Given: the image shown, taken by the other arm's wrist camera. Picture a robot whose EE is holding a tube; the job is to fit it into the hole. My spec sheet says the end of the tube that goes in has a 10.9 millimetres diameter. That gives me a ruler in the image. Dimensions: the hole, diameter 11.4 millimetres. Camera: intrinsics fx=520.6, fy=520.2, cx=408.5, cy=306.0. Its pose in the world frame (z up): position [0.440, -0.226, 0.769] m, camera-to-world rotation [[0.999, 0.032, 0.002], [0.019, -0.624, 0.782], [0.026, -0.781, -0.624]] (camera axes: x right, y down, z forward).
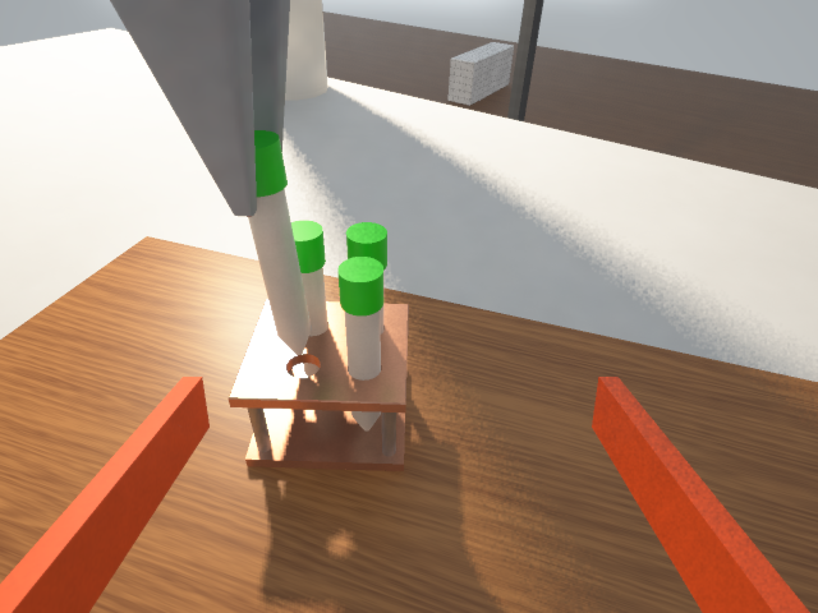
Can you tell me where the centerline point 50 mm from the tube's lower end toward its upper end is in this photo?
(269, 218)

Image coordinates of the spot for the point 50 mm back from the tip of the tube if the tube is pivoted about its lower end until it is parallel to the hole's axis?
(279, 218)

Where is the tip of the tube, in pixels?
(299, 352)

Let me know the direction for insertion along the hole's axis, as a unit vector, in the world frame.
[0.00, 0.00, -1.00]

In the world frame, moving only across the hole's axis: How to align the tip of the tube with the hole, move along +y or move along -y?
-y

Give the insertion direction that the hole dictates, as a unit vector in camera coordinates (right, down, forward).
[-0.03, 0.78, 0.62]

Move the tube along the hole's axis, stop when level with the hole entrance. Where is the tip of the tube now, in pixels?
(300, 362)

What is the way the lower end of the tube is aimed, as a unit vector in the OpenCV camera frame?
[0.03, 0.78, 0.62]

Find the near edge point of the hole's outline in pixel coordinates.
(304, 377)

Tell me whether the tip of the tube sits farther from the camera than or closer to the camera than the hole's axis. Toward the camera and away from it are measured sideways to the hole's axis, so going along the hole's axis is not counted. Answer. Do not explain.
Farther

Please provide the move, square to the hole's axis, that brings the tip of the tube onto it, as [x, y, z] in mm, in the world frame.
[1.2, -1.5, 0.0]

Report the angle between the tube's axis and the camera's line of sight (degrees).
48°

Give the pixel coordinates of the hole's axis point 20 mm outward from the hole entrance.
(296, 320)

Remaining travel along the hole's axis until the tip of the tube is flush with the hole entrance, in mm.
4.7 mm

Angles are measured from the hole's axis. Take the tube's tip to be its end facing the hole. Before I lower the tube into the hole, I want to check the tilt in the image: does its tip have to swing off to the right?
No

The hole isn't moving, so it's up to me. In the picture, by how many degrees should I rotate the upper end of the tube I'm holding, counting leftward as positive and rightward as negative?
-3°

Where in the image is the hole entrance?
(303, 365)

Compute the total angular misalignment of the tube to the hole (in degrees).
3°
